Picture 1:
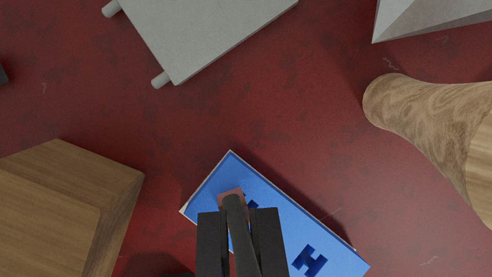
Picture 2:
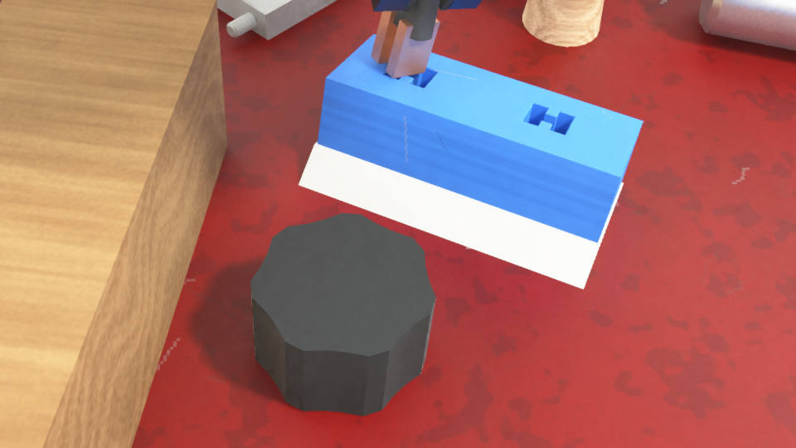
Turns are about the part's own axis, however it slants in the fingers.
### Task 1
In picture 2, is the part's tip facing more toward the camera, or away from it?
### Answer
Away
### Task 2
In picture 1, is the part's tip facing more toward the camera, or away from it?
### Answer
Away
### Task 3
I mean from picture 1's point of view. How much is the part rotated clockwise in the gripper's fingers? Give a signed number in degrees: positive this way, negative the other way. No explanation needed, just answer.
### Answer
-15
